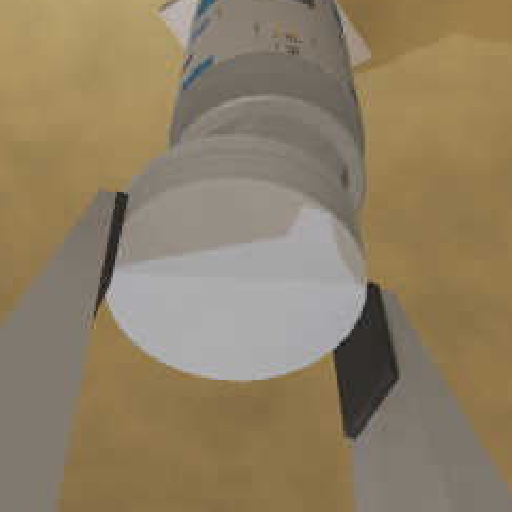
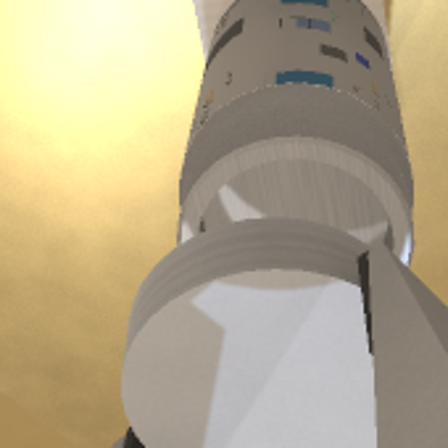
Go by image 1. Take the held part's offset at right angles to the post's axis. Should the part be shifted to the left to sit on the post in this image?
No
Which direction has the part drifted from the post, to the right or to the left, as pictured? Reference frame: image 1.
It has drifted to the left.
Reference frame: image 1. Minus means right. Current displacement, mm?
6.3 mm
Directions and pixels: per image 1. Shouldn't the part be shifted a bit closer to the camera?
No
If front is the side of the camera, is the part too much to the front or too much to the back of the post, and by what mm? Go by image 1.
Too much to the front, 1.6 mm.
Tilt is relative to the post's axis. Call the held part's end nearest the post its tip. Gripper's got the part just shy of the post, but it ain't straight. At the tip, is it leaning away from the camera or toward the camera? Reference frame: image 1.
Toward
